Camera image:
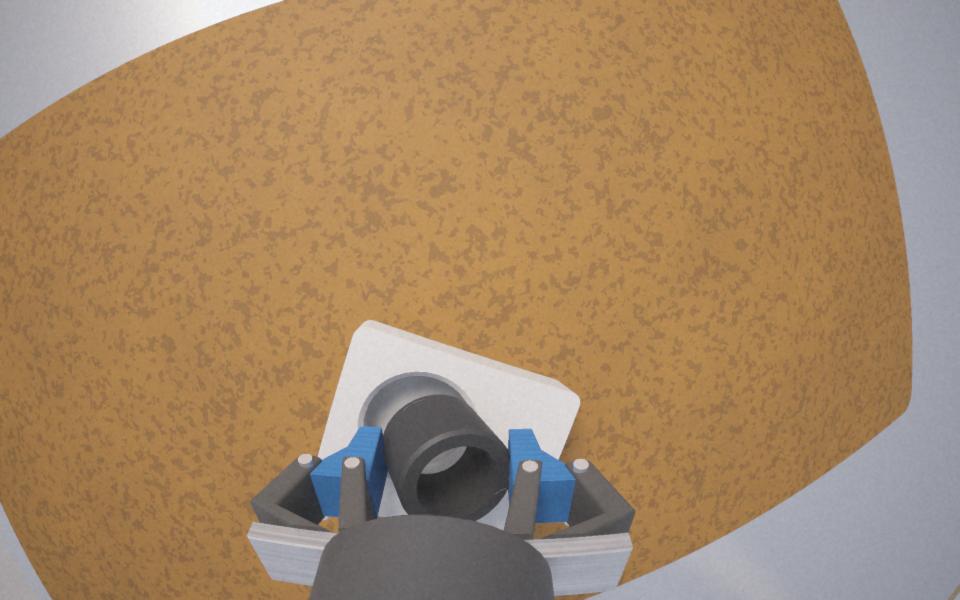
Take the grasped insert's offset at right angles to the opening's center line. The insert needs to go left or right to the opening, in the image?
Left
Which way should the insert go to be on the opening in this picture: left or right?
left
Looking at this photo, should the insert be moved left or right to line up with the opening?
It should be moved left.
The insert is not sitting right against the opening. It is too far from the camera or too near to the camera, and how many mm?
Too far from the camera, by 2.8 mm.
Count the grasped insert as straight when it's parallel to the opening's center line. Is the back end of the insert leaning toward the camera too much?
No
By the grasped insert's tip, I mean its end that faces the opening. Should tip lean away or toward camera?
away
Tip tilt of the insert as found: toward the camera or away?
As found, the tip is tilted 9° toward the camera.
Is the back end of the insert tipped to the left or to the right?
right
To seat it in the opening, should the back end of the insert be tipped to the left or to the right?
left
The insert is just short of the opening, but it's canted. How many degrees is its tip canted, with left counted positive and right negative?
+13°
